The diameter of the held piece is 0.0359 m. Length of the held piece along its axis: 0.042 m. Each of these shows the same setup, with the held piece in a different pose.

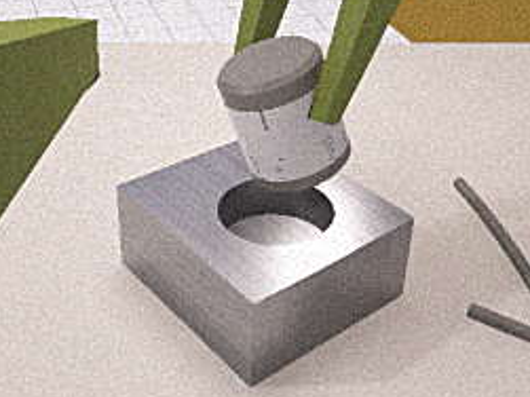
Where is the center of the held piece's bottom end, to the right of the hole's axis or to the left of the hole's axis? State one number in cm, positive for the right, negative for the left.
0.8

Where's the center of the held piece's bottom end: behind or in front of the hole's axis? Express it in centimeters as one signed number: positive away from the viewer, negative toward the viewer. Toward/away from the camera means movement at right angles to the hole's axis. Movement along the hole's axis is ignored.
1.2

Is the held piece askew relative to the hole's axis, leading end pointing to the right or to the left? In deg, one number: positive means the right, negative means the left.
20
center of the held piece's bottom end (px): (303, 163)
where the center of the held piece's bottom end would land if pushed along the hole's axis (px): (301, 192)
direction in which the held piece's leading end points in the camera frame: [0.29, 0.82, 0.50]

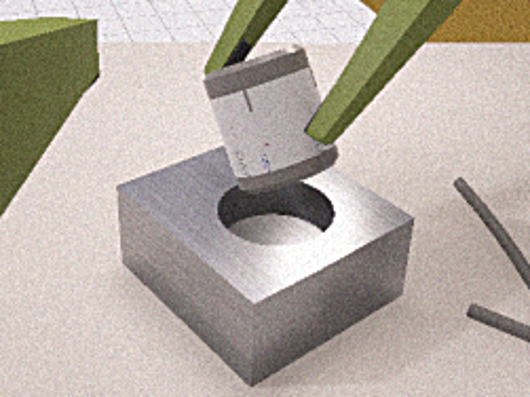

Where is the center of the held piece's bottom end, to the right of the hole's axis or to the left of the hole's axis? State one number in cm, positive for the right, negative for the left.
0.4

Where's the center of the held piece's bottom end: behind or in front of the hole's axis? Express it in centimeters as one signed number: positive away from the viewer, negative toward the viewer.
0.4

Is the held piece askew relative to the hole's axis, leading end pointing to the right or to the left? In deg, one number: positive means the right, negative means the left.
22
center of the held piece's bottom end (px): (291, 176)
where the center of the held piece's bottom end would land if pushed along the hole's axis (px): (289, 203)
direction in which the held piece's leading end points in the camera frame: [0.32, 0.94, 0.12]

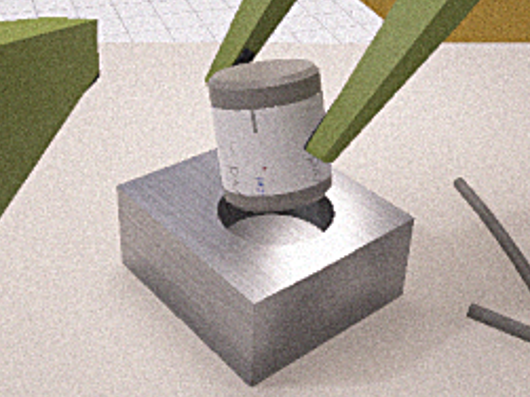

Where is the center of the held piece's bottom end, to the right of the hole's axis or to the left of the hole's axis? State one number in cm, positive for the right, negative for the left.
0.1

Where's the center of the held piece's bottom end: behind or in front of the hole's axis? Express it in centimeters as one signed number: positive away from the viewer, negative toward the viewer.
-0.6

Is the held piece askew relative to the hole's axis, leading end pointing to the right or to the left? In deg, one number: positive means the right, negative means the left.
10
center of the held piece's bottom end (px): (279, 193)
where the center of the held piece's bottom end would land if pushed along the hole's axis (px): (278, 220)
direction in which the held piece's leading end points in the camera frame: [0.12, 0.95, 0.27]

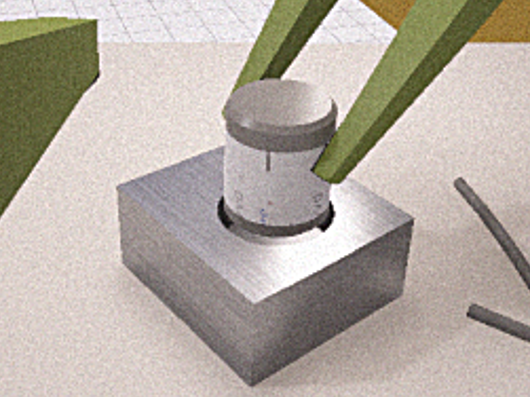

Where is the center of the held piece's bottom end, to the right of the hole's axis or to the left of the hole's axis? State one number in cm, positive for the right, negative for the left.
0.0

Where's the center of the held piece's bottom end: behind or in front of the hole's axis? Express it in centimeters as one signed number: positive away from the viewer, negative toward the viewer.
0.0

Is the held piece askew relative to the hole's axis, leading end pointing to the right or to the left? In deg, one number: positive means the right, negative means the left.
0
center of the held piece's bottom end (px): (276, 209)
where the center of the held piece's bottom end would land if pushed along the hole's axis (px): (276, 209)
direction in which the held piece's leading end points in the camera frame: [-0.05, 0.86, 0.50]

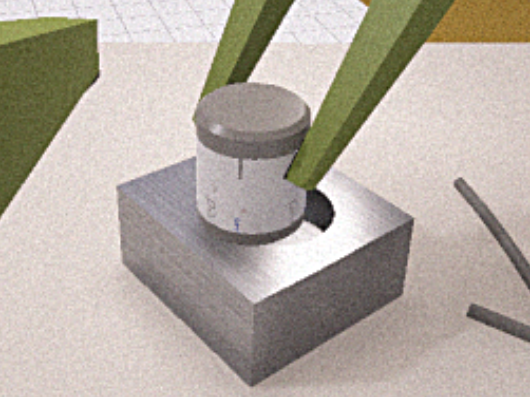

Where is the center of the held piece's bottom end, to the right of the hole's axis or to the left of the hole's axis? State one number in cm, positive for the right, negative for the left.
-0.8

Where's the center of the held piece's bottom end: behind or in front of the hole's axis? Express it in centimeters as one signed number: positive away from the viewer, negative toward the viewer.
-0.6

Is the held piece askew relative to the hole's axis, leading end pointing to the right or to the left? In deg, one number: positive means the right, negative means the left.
0
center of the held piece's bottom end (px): (251, 216)
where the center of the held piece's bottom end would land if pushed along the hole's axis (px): (251, 219)
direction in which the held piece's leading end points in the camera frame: [-0.05, 0.86, 0.51]

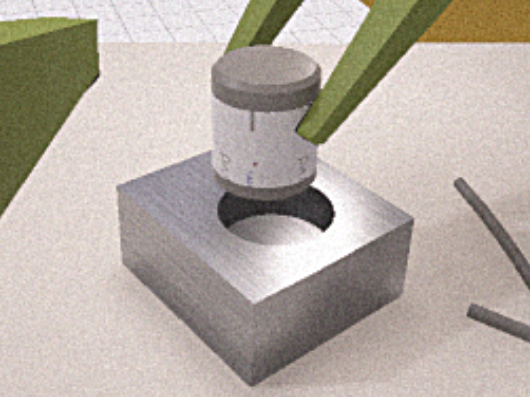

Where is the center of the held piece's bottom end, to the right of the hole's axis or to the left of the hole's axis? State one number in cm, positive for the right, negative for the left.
-0.5

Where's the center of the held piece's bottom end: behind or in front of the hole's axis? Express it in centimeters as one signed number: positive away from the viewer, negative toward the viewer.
0.8

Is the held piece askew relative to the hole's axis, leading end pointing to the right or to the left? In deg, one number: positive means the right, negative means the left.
1
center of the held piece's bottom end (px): (264, 175)
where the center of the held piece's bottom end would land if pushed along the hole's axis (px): (263, 196)
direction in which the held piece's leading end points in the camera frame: [-0.03, 0.88, 0.48]

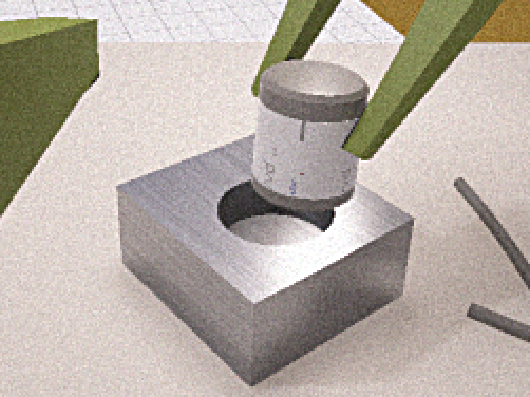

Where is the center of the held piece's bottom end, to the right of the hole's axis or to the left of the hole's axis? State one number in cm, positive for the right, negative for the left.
0.9

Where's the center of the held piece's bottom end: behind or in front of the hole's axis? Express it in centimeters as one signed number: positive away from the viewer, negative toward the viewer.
0.8

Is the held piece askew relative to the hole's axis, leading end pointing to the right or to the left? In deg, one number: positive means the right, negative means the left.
-3
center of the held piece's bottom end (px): (302, 189)
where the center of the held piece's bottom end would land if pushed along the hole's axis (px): (301, 198)
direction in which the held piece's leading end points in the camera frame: [-0.10, 0.90, 0.42]

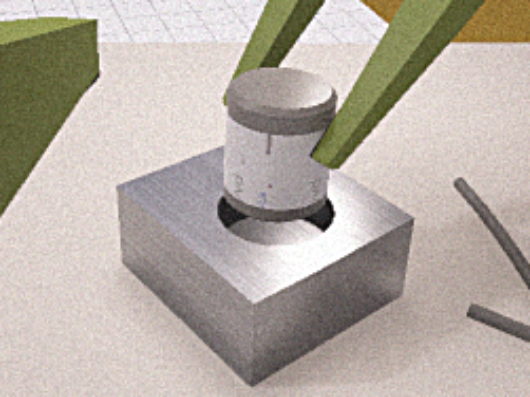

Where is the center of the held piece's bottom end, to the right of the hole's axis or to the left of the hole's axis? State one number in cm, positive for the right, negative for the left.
-0.1

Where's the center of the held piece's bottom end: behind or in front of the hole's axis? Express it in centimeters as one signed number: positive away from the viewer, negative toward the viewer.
0.5

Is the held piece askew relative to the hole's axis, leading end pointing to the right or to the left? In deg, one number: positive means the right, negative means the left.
-1
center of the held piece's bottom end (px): (274, 196)
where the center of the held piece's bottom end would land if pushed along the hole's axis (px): (274, 200)
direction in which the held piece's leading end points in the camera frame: [-0.08, 0.88, 0.47]
